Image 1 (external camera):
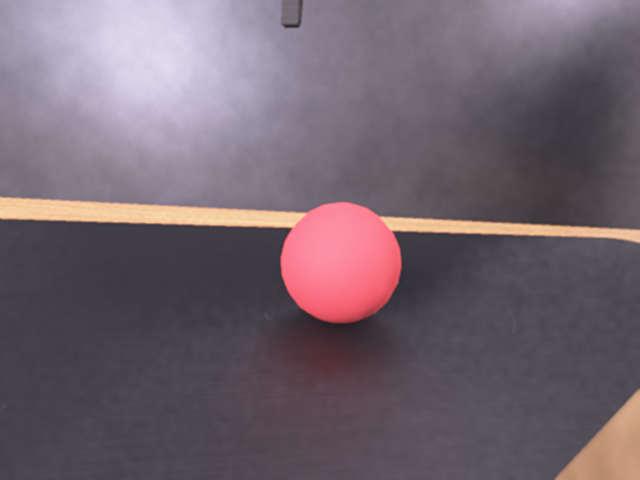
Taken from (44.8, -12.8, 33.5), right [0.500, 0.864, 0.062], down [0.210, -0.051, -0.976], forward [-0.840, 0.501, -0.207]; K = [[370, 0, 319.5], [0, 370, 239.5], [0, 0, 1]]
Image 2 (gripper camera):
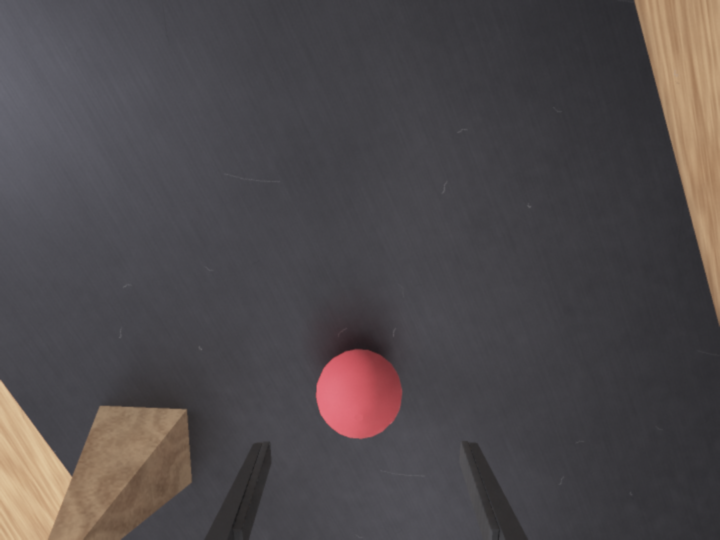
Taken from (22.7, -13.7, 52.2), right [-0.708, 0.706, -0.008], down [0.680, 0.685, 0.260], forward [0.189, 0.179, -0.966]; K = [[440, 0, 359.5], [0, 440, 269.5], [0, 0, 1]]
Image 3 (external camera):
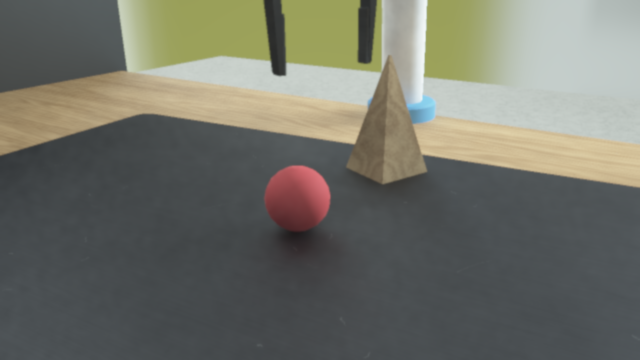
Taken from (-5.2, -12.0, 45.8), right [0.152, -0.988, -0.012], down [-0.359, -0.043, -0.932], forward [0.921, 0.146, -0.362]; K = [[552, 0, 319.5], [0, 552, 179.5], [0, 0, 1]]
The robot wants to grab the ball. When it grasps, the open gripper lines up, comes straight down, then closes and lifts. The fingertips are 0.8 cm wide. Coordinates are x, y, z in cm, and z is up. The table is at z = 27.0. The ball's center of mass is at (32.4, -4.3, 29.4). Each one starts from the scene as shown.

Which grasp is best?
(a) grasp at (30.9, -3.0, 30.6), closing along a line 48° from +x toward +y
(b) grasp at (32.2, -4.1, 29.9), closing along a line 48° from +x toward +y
(b)

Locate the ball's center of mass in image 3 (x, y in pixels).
(297, 198)
